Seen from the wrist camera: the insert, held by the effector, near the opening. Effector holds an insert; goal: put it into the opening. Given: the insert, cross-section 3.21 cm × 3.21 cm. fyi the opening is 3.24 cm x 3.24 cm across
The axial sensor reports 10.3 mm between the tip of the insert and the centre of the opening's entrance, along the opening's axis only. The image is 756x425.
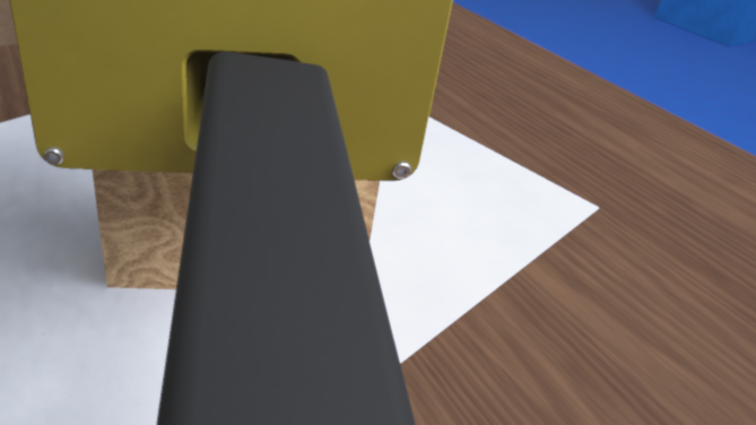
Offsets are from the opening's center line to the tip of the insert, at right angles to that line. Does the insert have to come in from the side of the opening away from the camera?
No

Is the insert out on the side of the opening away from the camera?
No
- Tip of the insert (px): (262, 111)
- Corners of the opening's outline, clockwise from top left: (184, 52), (301, 57), (293, 153), (187, 149)

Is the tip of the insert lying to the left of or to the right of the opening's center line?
Right

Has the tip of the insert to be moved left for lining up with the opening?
Yes

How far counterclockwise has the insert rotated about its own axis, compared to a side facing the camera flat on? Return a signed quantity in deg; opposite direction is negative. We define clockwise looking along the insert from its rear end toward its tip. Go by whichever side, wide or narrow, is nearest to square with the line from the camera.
-11

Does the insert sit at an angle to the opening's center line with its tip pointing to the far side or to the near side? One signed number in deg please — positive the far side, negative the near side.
1
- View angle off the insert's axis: 29 degrees

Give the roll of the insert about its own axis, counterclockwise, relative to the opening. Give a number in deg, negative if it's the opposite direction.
-7

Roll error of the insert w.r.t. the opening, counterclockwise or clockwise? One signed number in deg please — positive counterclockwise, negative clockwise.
-7
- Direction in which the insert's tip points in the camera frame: [-0.04, -0.49, 0.87]

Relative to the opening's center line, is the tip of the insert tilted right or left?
Left
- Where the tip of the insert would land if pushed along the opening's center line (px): (263, 93)
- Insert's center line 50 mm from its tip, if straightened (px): (256, 233)
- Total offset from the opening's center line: 7.3 mm
